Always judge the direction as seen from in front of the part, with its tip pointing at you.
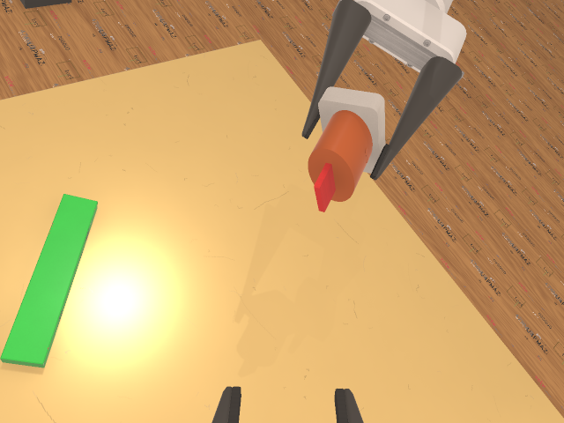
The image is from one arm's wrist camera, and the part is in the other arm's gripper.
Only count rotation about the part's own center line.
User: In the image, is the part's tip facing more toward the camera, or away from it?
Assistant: Toward
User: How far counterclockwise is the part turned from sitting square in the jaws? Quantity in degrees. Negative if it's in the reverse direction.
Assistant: 30
